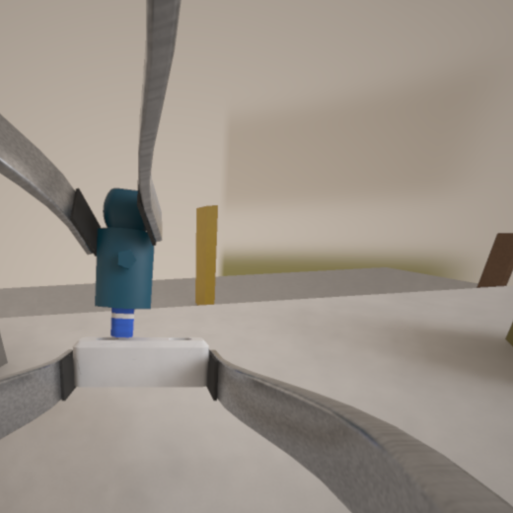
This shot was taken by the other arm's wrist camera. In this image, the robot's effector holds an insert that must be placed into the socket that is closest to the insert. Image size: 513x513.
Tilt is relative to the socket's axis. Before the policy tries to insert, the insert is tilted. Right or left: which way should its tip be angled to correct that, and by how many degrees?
Right, 4 degrees

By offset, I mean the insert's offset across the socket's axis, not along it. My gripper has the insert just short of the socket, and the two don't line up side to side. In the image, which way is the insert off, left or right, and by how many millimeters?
Right, 6.4 mm

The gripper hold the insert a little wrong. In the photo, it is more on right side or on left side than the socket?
Right side

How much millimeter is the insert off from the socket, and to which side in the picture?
6.4 mm to the right
